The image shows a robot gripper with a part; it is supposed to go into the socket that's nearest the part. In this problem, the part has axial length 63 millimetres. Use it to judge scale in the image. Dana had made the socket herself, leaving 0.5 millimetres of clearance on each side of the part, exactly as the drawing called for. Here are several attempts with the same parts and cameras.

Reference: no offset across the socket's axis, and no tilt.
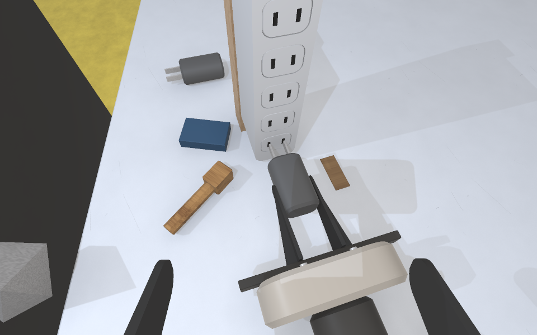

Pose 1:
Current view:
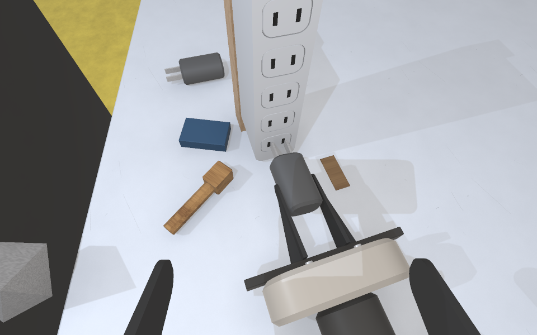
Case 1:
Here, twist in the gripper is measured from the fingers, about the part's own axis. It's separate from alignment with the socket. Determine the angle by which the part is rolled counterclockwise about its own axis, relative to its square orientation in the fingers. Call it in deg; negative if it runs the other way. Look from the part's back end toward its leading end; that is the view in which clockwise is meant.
-11
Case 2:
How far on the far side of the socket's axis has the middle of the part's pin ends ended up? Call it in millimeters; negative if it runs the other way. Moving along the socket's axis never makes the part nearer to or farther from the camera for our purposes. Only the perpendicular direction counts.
1.1
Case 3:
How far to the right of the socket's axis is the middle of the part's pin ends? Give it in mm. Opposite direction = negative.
1.6
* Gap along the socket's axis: 0.7 mm

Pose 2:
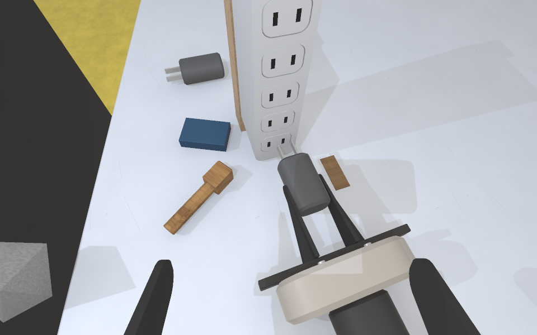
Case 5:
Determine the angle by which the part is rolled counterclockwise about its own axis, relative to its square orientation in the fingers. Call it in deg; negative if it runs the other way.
0
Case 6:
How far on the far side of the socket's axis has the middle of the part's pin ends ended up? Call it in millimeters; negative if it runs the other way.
5.4
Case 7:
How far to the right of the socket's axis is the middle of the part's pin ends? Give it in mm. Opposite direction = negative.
6.3
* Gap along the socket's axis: 1.3 mm

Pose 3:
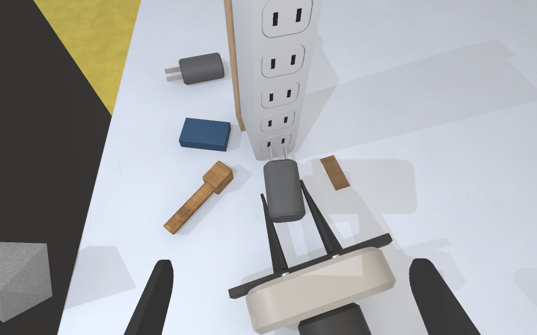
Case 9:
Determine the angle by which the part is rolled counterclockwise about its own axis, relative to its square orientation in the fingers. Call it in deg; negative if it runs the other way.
-11
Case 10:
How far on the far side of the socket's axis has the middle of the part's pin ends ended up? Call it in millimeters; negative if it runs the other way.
1.9
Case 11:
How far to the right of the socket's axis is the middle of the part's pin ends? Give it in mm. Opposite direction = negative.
-0.4
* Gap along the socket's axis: 3.2 mm
